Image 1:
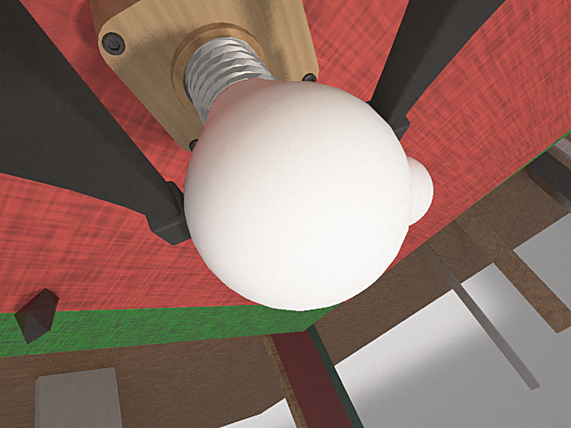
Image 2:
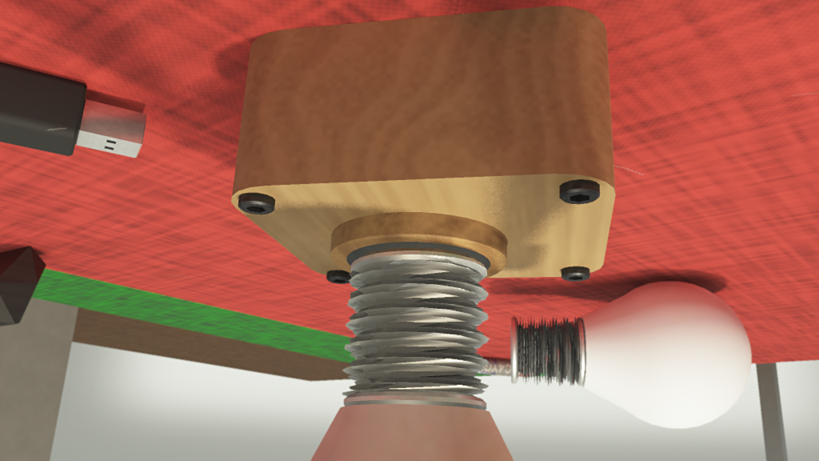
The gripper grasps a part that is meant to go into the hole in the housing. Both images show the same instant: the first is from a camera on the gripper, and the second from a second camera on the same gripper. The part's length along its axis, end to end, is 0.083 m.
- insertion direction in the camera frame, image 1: [-0.40, -0.74, 0.55]
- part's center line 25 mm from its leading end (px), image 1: (249, 118)
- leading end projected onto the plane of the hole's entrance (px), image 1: (221, 72)
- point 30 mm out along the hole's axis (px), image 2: (412, 427)
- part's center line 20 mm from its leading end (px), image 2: (415, 375)
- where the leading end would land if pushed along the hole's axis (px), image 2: (418, 259)
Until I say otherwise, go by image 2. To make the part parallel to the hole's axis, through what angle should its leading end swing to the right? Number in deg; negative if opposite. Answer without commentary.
1
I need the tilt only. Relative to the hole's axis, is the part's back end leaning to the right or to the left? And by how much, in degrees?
1 deg right
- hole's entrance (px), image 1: (223, 79)
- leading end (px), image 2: (418, 266)
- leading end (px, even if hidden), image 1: (222, 74)
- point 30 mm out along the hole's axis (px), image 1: (254, 133)
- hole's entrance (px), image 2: (418, 263)
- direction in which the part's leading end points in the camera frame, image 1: [-0.41, -0.74, 0.54]
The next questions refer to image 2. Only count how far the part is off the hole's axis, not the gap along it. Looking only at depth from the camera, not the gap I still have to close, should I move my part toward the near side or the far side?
Toward the far side.
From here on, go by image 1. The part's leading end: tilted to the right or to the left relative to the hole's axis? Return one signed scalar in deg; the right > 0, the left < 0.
-1
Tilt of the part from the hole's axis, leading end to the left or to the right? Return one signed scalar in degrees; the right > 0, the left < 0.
-1
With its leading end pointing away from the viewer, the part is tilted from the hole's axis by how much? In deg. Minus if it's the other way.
0
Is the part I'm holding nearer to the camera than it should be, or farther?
It's nearer than it should be.
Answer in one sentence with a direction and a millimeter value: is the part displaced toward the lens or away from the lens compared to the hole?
It is displaced 2.7 mm toward the lens.
